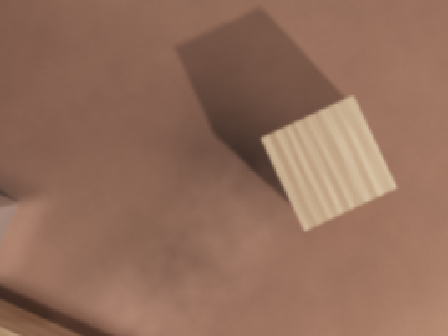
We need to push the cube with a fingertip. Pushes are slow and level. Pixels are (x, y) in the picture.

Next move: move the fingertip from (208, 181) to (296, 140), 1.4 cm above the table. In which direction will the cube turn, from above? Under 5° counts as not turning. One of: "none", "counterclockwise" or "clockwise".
clockwise
